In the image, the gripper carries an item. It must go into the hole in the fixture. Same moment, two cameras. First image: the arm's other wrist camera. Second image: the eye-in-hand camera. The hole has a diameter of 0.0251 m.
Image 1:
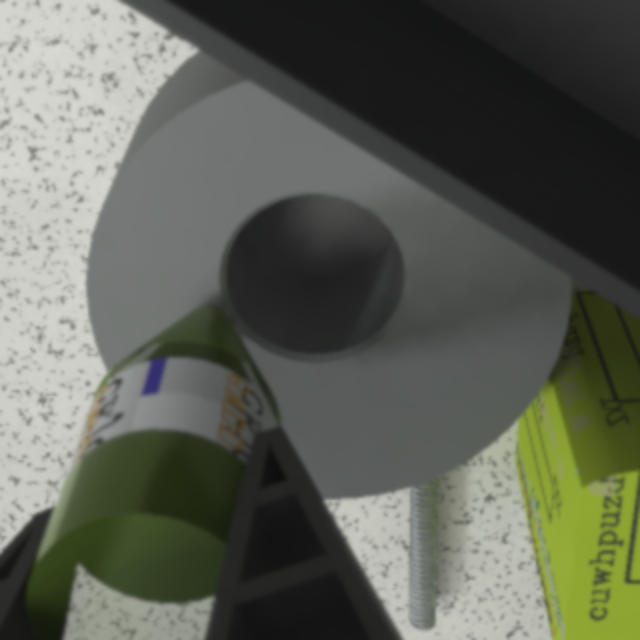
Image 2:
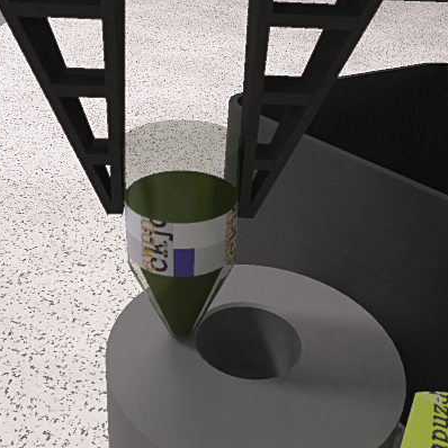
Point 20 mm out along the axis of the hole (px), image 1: (311, 365)
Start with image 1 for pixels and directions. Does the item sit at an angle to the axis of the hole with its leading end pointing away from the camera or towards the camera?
Towards
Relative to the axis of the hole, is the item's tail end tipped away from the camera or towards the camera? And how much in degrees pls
2 degrees away
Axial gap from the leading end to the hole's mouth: 1 mm
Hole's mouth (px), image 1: (315, 279)
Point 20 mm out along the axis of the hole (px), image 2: (256, 266)
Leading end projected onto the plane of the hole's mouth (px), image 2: (181, 335)
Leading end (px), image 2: (181, 331)
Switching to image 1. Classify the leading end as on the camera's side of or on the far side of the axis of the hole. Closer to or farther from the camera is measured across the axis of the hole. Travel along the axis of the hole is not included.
Far side
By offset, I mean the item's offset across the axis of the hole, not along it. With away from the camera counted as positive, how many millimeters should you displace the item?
-8 mm
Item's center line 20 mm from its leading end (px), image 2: (181, 260)
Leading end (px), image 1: (208, 322)
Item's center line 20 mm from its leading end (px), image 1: (187, 418)
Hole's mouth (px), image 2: (249, 337)
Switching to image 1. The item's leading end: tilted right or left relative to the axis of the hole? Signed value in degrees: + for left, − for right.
-1
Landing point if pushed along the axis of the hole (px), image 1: (209, 317)
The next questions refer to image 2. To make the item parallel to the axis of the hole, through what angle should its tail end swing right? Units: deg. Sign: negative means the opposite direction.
1
